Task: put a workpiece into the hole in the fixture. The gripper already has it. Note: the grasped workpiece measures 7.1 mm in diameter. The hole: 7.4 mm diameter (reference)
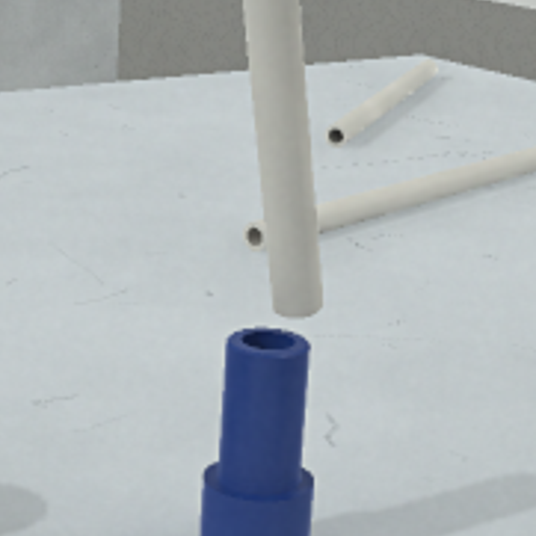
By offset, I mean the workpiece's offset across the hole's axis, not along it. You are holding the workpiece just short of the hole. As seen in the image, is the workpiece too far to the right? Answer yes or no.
Yes
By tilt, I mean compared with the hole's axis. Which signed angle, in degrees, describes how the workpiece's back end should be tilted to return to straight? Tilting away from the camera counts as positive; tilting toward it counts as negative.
+14°
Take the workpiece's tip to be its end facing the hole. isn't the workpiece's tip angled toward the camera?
no
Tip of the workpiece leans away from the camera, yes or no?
Yes
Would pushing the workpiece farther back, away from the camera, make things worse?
Yes
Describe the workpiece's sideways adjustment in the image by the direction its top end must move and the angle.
Right, 8°
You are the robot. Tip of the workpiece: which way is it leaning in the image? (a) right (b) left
a
